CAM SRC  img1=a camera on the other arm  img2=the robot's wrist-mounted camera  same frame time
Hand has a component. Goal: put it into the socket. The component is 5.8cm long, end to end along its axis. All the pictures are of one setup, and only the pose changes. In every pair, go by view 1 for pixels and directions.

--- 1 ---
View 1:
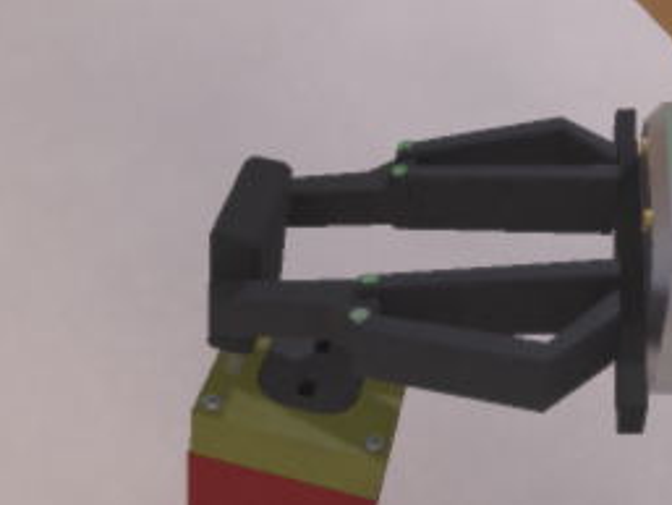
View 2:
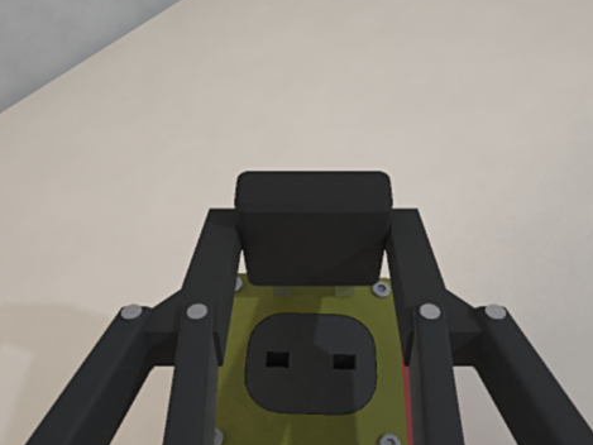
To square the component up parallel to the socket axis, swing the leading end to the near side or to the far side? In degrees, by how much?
Near side, 1°
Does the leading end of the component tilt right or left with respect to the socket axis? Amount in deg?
0°
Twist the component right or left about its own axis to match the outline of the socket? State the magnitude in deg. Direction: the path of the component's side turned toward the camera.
Left, 2°
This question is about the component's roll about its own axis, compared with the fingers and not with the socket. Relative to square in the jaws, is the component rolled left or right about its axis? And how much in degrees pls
0°
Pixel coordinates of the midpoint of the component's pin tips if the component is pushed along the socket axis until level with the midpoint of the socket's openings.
(243, 348)
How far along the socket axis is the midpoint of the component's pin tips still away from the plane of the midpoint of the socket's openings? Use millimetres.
0.4 mm

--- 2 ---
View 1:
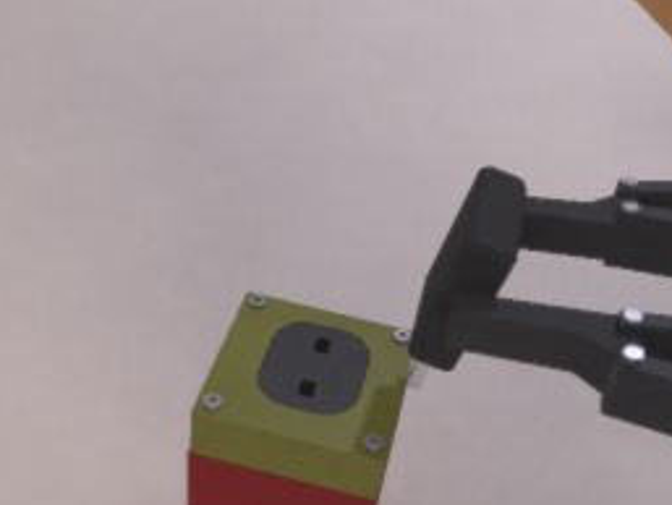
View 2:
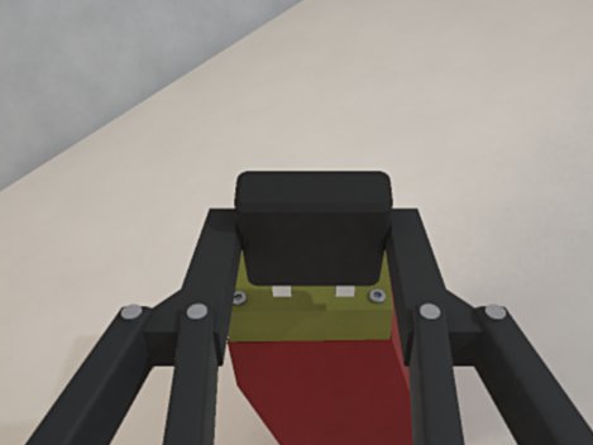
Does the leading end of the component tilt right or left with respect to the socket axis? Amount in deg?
Left, 10°
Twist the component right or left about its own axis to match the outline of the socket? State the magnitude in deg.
0°
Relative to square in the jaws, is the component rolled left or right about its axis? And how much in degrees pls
0°
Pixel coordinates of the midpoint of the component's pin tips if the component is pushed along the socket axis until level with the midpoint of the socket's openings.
(409, 389)
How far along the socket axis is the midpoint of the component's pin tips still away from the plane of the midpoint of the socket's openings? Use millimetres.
12.5 mm

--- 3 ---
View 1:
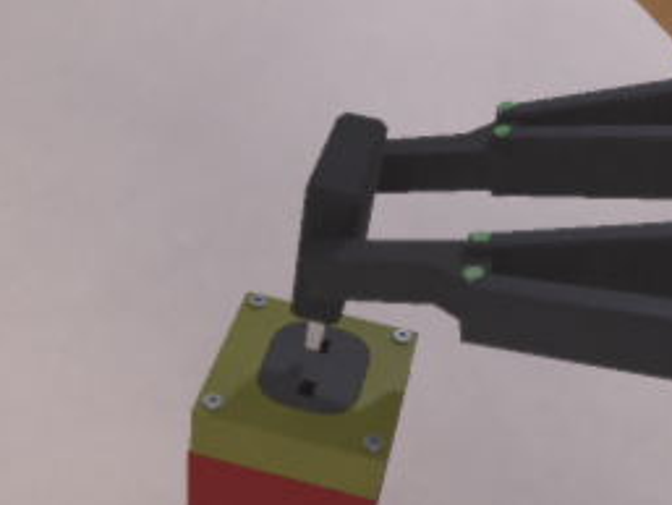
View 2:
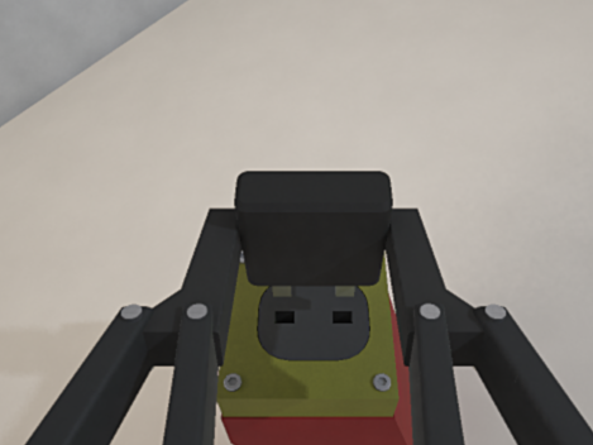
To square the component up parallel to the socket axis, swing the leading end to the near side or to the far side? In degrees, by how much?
0°
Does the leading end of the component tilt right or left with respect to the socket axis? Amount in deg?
0°
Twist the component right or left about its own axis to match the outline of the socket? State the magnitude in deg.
0°
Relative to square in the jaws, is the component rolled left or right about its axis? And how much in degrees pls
0°
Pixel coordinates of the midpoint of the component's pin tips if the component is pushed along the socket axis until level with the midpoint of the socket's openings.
(314, 366)
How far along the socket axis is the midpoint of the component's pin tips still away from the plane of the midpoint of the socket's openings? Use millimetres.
19.3 mm
